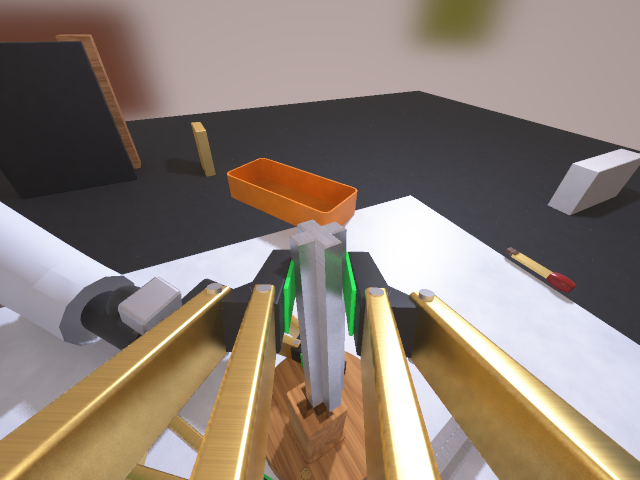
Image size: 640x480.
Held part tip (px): (325, 393)
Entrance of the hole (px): (316, 400)
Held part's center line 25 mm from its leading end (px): (324, 368)
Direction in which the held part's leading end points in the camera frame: [0.04, 0.84, 0.54]
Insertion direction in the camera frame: [-0.01, 0.78, 0.63]
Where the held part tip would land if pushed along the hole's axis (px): (324, 400)
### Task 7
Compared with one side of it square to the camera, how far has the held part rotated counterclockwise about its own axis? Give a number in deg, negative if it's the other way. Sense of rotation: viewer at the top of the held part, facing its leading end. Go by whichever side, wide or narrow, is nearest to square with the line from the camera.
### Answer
29
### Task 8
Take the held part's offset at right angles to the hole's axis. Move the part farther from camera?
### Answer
No
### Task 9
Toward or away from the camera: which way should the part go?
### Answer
Toward the camera
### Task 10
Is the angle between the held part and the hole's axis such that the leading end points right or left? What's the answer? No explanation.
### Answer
Right
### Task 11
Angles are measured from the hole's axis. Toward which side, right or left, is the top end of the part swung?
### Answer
left
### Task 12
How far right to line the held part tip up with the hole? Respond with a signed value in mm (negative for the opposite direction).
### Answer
-5.2
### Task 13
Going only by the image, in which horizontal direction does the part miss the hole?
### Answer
Rightward
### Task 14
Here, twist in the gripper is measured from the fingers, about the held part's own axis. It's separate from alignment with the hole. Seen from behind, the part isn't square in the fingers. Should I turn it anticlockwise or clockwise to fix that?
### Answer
clockwise
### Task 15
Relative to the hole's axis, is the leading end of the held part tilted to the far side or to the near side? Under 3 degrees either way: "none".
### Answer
Near side
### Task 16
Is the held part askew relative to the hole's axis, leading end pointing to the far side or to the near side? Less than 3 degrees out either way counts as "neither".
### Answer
Near side
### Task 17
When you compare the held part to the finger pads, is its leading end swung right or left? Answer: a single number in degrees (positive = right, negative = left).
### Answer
3
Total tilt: 7 degrees
